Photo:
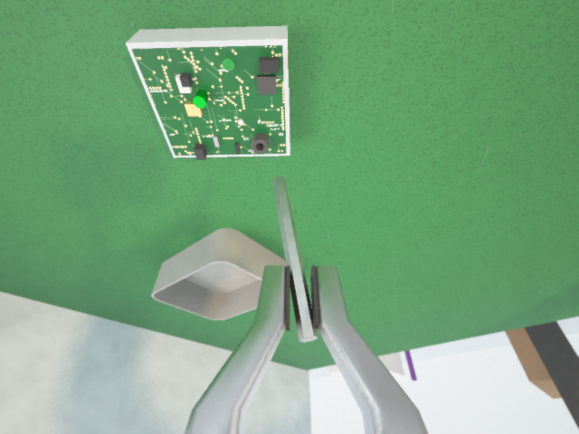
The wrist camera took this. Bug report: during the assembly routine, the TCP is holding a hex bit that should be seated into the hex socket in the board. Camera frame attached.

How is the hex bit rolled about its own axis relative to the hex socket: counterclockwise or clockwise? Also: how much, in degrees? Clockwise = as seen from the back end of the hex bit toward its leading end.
Unclear from this view: probably between 12° clockwise and 20° counterclockwise. A closer look or another angle would help.

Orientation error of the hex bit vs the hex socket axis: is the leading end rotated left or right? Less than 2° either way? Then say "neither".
Left

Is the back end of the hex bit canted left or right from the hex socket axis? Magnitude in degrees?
Right, 10°

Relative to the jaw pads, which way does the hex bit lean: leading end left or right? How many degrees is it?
Left, 9°

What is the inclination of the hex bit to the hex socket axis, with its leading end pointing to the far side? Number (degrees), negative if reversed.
-4

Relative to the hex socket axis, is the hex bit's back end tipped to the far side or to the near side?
Far side

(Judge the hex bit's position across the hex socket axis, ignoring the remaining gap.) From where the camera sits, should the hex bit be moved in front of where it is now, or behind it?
behind

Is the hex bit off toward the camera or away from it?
toward
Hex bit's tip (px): (278, 179)
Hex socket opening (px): (260, 146)
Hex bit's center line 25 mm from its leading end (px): (287, 226)
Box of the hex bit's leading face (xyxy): [272, 175, 285, 183]
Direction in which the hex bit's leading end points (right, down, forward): [-0.16, -0.81, 0.57]
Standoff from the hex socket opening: 66.7 mm
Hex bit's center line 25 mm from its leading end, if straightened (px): (277, 223)
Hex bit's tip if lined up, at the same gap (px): (251, 223)
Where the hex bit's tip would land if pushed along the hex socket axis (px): (281, 104)
